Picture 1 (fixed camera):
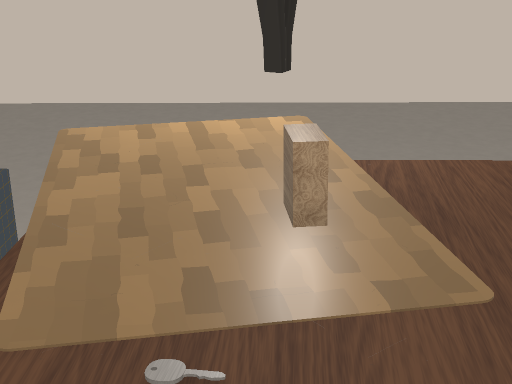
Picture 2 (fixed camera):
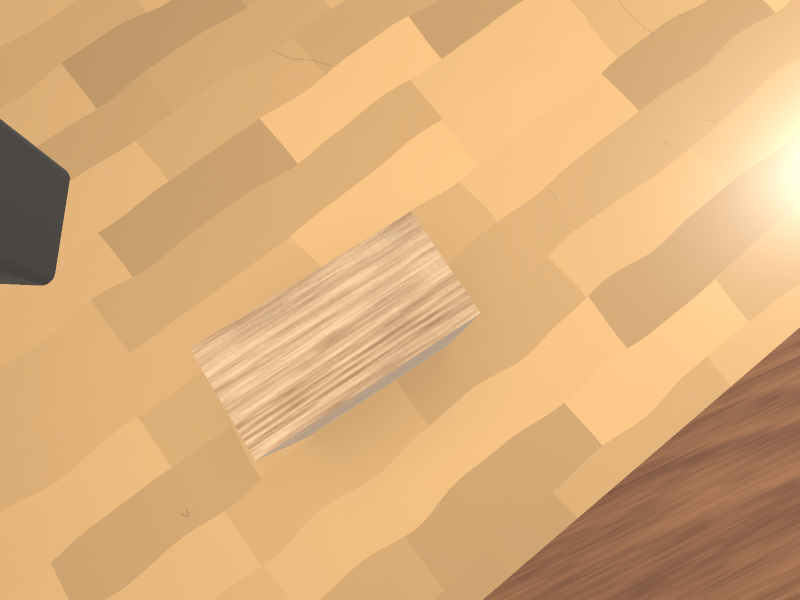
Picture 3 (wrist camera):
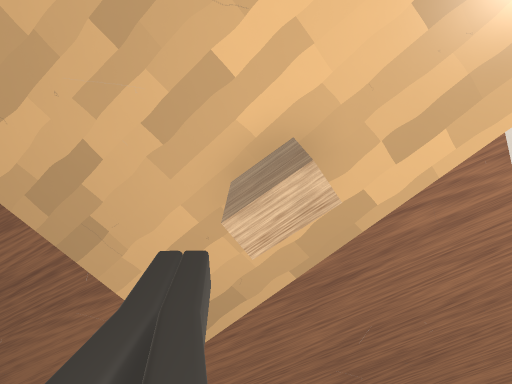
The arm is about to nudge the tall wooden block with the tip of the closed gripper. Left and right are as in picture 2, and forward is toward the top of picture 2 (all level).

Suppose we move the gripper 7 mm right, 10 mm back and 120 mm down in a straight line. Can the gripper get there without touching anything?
No.
